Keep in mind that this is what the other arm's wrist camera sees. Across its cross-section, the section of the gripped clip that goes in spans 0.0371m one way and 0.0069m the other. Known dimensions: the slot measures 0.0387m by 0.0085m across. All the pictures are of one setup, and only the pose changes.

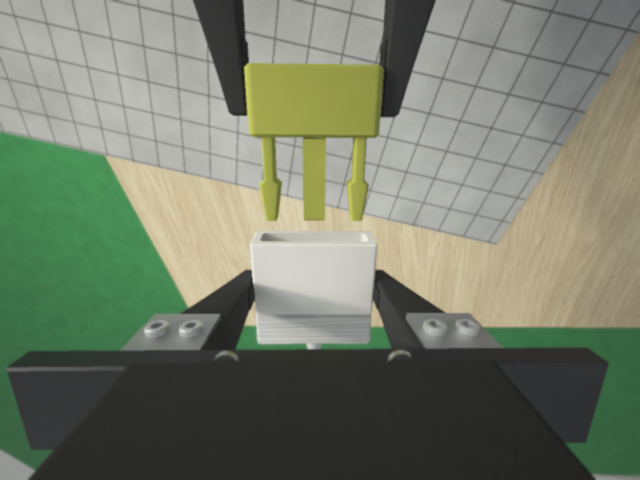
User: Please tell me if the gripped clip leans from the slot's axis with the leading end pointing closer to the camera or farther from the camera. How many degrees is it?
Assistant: 0 degrees
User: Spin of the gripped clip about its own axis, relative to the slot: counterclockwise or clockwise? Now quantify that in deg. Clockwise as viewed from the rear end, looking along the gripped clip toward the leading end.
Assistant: 0 degrees
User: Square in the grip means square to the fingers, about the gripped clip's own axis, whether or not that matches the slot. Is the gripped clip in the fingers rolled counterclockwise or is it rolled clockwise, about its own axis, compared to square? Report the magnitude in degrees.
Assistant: 0 degrees

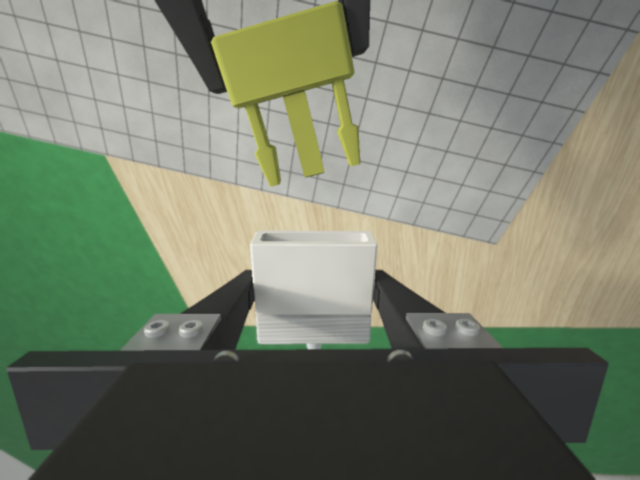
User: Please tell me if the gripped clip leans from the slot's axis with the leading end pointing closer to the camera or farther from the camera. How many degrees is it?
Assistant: Farther, 1 degree
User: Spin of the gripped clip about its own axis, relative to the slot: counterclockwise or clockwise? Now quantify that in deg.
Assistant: 0 degrees
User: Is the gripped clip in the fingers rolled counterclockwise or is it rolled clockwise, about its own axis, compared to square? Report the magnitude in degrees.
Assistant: 0 degrees

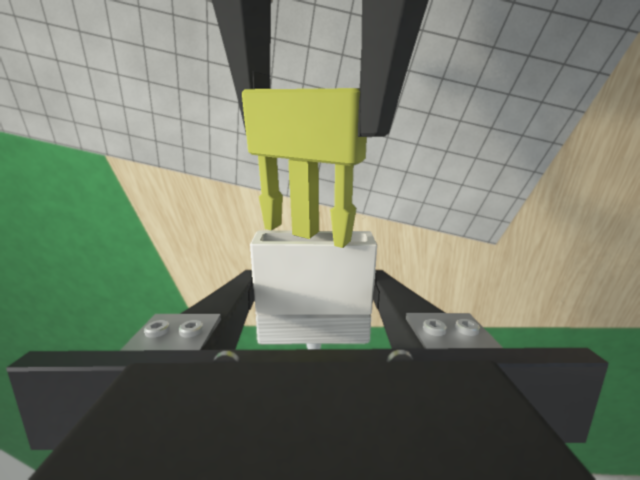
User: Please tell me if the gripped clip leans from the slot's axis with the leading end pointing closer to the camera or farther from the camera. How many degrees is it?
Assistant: Farther, 4 degrees
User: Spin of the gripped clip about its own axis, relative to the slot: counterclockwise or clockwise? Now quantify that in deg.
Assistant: Clockwise, 30 degrees
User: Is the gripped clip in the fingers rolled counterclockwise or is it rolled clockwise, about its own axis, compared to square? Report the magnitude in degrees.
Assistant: Counterclockwise, 9 degrees

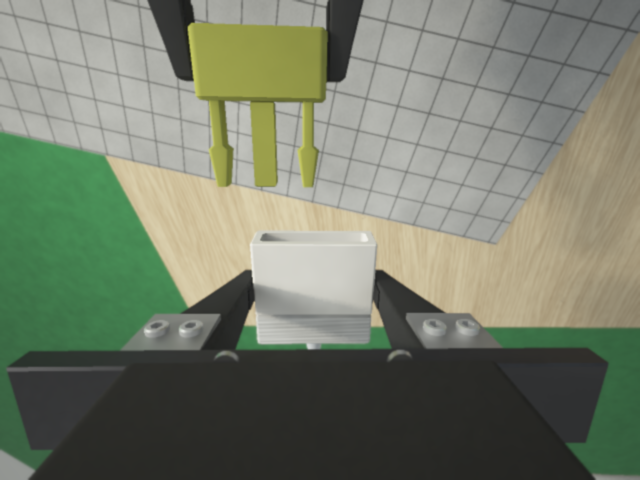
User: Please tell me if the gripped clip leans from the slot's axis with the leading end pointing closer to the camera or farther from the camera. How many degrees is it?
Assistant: 0 degrees
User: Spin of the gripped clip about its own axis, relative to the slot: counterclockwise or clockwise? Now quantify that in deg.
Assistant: Counterclockwise, 1 degree
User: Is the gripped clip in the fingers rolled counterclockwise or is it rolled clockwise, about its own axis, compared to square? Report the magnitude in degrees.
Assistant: 0 degrees

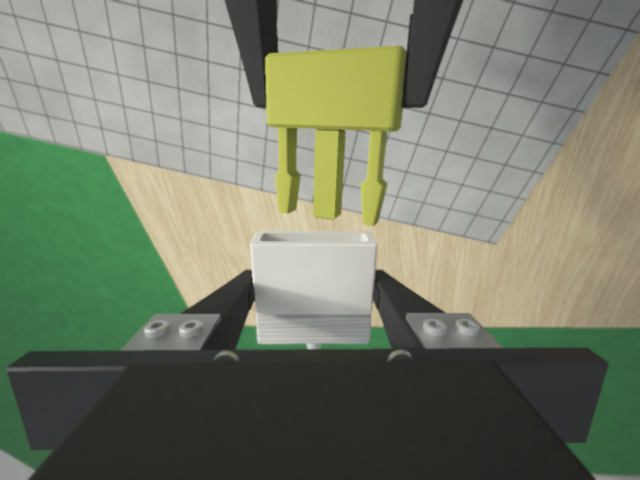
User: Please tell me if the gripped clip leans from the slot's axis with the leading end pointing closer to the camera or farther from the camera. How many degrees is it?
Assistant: Closer, 2 degrees
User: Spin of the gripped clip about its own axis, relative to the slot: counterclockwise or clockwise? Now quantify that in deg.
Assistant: Clockwise, 24 degrees
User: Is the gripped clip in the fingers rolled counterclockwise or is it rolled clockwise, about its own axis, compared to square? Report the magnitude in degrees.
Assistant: 0 degrees

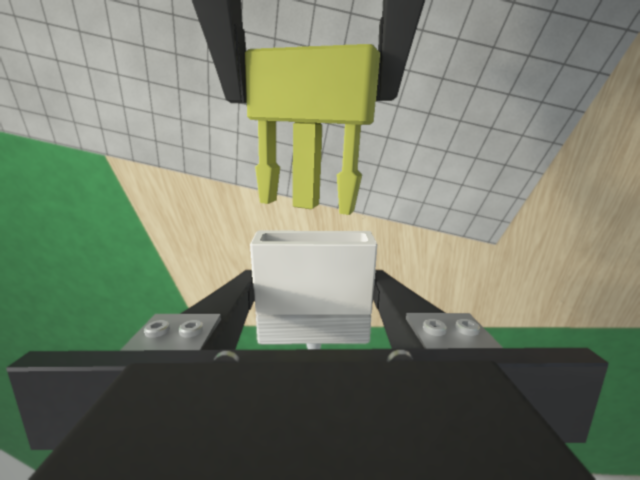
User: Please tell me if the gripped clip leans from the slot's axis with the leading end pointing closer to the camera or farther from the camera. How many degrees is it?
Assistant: Closer, 2 degrees
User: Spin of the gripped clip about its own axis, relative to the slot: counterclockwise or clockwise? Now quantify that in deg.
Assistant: Clockwise, 21 degrees
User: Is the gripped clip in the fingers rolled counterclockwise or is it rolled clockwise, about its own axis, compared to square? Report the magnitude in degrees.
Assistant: Clockwise, 14 degrees

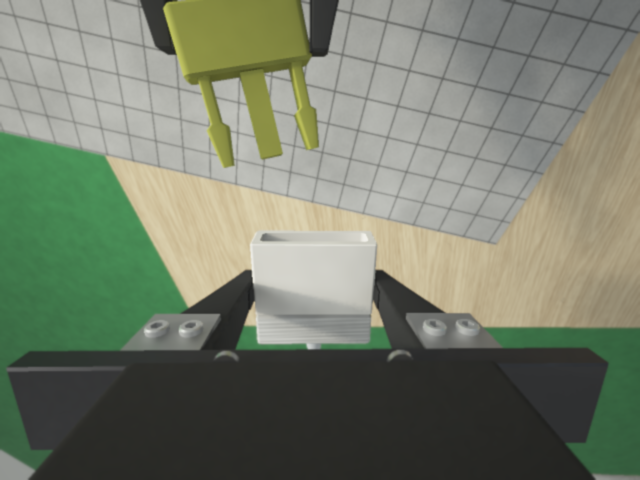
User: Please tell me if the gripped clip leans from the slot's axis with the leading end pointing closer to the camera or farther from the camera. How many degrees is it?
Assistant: Closer, 8 degrees
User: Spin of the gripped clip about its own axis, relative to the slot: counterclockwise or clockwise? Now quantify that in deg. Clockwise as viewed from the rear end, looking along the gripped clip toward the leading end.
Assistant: Counterclockwise, 13 degrees
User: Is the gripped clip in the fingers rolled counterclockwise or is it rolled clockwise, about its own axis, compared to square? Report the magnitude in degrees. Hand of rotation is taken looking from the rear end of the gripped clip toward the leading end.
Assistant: Counterclockwise, 12 degrees

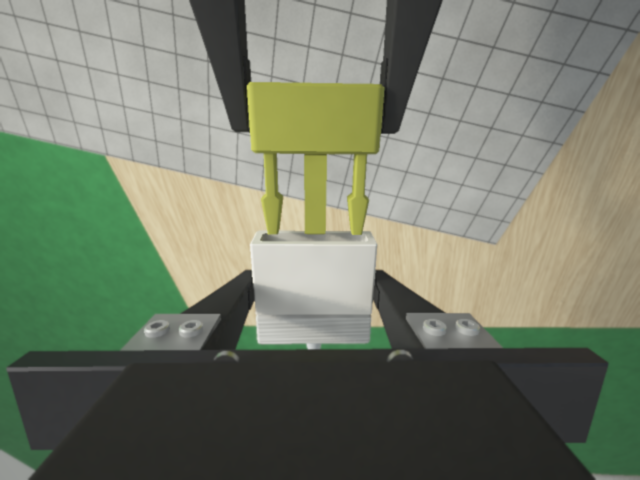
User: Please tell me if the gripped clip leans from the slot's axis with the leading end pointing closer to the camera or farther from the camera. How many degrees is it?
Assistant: 0 degrees
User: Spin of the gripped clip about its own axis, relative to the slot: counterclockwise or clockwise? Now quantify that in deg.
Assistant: 0 degrees
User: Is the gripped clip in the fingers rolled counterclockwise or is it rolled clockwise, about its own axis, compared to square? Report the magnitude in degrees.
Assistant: 0 degrees
